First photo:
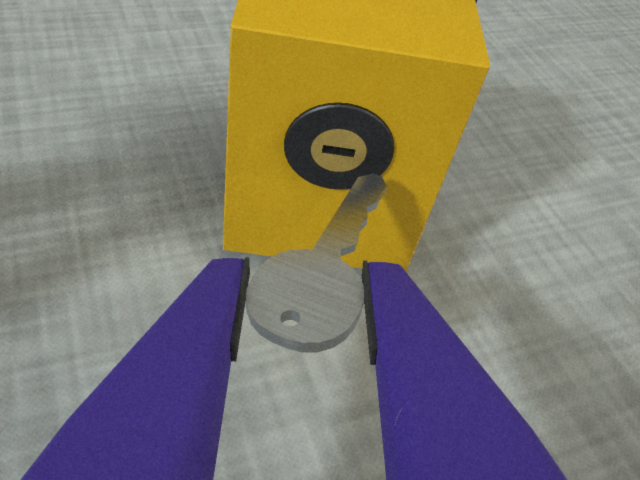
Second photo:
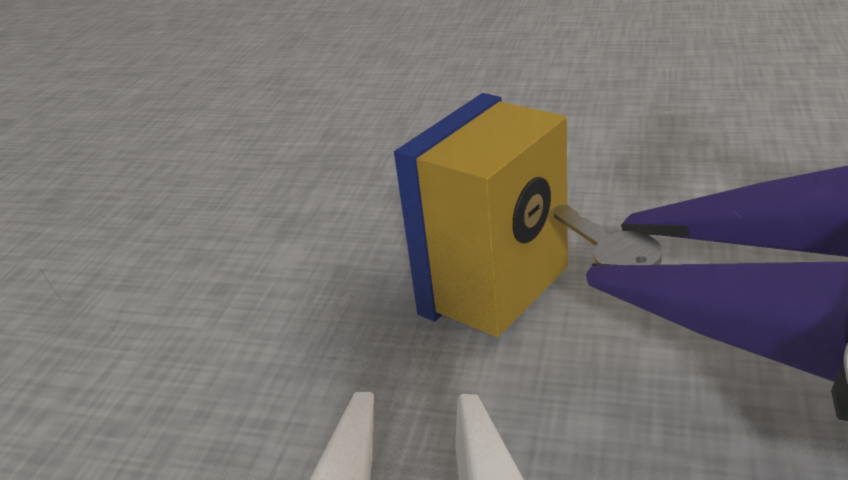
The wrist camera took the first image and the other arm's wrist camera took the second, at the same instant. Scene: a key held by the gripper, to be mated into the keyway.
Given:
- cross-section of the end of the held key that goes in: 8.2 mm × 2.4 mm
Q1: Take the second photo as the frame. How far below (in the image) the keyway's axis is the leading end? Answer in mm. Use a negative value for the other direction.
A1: -3.8
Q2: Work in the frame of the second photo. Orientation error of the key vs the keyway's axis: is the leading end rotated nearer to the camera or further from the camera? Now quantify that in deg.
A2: 18 degrees further
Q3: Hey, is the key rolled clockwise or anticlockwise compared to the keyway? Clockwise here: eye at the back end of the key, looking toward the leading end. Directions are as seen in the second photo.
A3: anticlockwise
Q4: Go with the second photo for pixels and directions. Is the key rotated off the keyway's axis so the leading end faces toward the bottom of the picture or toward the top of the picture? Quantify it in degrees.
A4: 12 degrees up
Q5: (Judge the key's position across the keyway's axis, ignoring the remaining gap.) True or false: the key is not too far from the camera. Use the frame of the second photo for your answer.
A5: False
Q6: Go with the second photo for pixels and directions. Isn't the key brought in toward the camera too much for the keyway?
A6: No
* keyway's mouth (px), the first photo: (338, 151)
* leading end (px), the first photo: (377, 178)
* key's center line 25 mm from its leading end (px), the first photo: (338, 242)
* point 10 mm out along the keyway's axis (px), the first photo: (337, 177)
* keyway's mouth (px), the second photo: (533, 210)
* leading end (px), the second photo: (557, 208)
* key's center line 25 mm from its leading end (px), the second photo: (596, 234)
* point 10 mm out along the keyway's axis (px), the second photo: (554, 217)
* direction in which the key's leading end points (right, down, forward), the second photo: [-0.50, -0.44, 0.75]
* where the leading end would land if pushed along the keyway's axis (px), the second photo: (547, 205)
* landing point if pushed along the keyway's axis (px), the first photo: (376, 166)
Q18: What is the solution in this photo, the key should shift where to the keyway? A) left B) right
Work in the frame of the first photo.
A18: A
